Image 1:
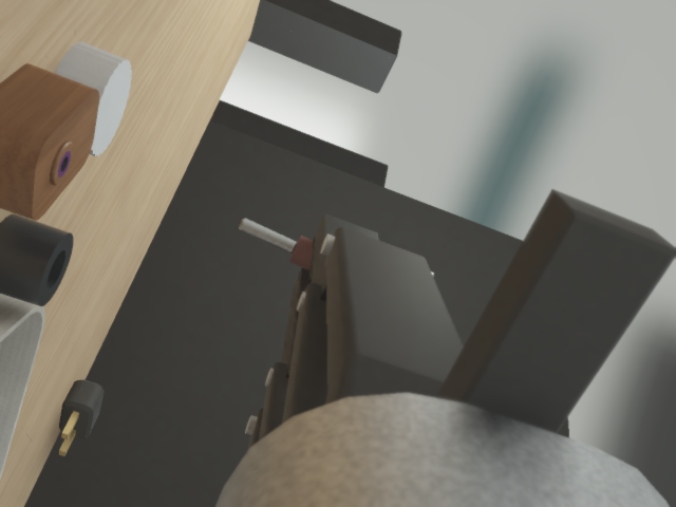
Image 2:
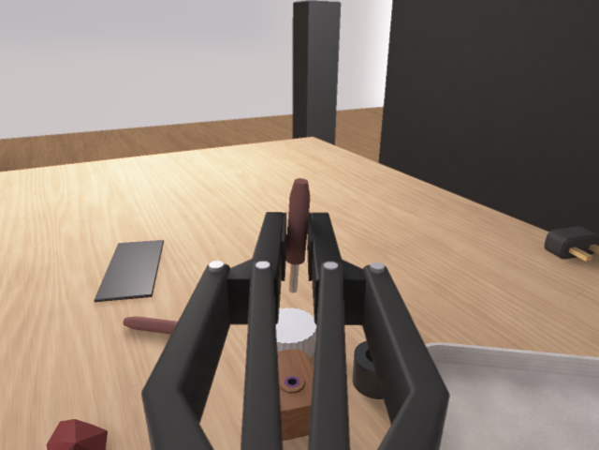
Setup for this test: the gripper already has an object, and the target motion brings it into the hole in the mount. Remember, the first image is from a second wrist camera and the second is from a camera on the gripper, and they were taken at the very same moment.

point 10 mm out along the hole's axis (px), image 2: [292, 366]
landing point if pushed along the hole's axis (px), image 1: [68, 161]
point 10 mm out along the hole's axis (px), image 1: [99, 176]
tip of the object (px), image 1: [240, 223]
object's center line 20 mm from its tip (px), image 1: [301, 251]
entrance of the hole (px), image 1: [64, 164]
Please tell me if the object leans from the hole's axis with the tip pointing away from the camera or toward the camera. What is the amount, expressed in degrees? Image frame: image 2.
away, 5°
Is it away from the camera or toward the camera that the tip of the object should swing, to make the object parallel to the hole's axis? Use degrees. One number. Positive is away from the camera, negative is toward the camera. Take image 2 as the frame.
-5
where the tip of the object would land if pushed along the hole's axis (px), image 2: [292, 377]
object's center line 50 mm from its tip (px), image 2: [300, 195]
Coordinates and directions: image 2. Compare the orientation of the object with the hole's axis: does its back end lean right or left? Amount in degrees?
right, 3°
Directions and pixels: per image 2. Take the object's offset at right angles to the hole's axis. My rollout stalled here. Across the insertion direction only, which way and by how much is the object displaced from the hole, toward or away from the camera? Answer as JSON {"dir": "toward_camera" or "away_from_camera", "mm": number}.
{"dir": "away_from_camera", "mm": 3.3}
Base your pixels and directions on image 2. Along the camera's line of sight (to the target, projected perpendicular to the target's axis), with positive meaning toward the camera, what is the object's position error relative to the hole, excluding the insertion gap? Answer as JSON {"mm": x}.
{"mm": -3.3}
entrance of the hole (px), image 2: [292, 381]
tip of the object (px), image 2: [292, 291]
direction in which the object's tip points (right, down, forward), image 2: [-0.07, 0.87, 0.49]
